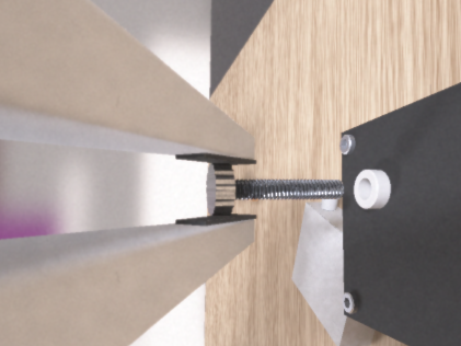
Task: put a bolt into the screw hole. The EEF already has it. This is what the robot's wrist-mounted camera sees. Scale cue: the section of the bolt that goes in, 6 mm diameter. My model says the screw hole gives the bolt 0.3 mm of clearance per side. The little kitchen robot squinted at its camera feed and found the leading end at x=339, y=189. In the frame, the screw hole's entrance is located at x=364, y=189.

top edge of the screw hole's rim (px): x=365, y=177
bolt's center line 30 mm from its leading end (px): x=241, y=189
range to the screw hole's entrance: 11.2 cm
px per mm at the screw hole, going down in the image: 3.4
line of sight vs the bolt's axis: 59 deg
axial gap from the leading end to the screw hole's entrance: 7.0 mm
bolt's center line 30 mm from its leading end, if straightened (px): x=241, y=186
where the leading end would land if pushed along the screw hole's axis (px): x=359, y=190
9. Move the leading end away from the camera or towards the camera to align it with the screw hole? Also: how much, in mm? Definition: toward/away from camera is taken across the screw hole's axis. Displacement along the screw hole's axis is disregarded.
towards, 2.4 mm
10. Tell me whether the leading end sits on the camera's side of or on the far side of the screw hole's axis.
far side
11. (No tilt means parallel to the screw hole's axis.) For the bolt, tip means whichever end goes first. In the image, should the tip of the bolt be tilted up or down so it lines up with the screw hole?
down
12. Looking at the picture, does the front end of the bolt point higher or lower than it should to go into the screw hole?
higher
